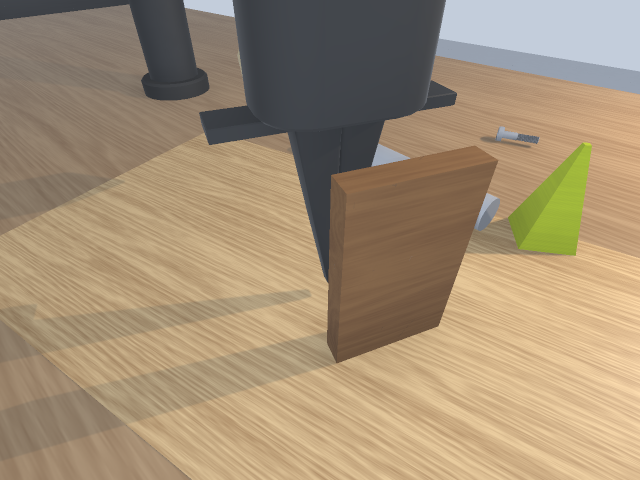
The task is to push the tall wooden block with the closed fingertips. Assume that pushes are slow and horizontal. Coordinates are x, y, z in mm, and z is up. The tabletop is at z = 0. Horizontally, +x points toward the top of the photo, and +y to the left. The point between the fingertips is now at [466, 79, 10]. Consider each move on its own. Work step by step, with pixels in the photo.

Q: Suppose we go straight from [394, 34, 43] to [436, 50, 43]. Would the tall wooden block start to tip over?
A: Center of mass: [397, 268]
Path: [444, 352] to [390, 279]
The push is 43 mm up, and the edge of the base is 7 mm past the center of mass.
Tipping takes table friction over about 0.2, and most tables have more.
Answer: Yes

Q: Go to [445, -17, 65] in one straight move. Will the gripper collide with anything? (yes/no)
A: Path of the gripper's tip: [330, 279] to [531, 234]
Height above the table: 10 mm to 65 mm
After 59 mm, a finger hits the tall wooden block at [436, 153].
Answer: yes
